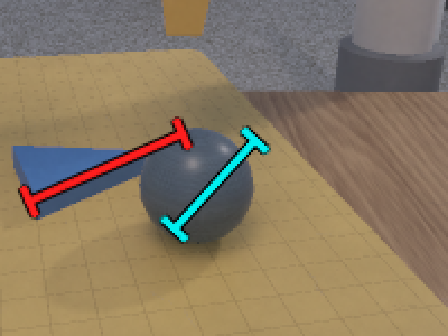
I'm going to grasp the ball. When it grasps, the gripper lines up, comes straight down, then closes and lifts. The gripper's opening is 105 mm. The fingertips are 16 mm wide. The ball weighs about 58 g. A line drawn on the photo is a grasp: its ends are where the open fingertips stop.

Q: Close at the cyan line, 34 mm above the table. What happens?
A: It's held firmly, and lifts cleanly.
